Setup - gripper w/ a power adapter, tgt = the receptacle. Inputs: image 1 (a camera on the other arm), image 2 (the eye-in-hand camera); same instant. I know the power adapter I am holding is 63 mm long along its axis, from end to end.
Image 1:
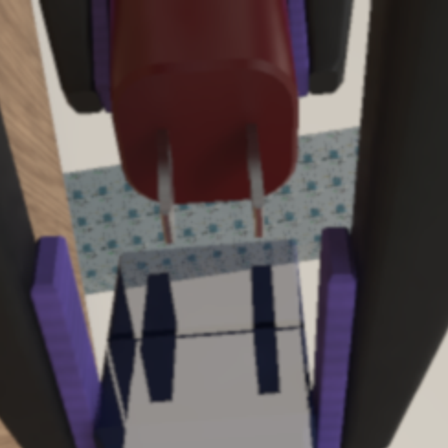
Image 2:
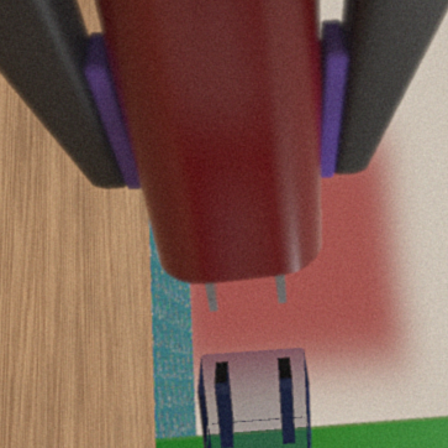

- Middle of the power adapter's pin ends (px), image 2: (247, 296)
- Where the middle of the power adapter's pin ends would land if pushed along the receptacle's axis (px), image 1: (212, 293)
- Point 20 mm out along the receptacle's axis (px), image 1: (214, 217)
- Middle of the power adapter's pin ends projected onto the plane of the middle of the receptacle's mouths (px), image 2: (253, 371)
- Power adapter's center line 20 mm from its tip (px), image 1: (206, 122)
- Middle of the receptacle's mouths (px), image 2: (253, 370)
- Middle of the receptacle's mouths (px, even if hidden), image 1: (212, 295)

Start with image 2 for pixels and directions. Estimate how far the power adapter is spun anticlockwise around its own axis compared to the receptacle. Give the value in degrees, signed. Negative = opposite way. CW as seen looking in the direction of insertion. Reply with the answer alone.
+2

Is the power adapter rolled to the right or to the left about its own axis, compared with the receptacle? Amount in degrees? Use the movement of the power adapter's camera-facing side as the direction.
2 degrees right
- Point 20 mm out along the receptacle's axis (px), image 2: (246, 280)

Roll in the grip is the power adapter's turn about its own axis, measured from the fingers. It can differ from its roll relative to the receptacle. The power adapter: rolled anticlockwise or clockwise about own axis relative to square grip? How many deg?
3 degrees anticlockwise

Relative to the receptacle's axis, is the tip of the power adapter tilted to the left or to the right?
Right

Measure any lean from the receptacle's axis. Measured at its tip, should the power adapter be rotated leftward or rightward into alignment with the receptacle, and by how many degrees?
Leftward, 2°
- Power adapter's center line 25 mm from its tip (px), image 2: (234, 189)

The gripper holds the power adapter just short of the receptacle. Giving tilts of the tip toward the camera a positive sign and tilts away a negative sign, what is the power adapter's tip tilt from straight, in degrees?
-18°

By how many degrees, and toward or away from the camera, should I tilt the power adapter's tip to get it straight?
18 degrees, toward the camera.
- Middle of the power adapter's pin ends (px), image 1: (213, 226)

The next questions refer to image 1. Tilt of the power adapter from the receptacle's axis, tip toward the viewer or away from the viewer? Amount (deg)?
18 degrees away

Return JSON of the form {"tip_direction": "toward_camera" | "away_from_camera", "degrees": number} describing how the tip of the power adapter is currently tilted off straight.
{"tip_direction": "away_from_camera", "degrees": 18}
